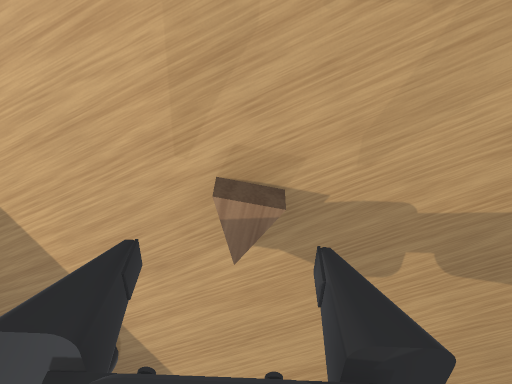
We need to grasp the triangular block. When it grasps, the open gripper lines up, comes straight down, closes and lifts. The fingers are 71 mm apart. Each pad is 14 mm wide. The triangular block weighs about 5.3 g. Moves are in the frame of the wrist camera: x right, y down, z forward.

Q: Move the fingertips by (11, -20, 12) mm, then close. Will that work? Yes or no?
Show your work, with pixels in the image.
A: Open fingertips: (173, 200) and (336, 207)
Their height above the table: 9 mm
Way in: clear.
The fingers overlap it by 6 mm from their tips.
Width at the pads: 30 mm
Once gripped, the pads press on it about 5° from head-on.
Weight: about 5.3 g
Center of mass: (244, 214), 8 mm horizontally from the middle of where it's gripped
The pads can hold that.
Answer: Yes

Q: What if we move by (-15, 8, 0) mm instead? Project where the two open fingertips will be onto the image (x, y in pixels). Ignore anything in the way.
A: (104, 271) and (278, 278)

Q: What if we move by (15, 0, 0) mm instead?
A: (178, 251) and (352, 258)
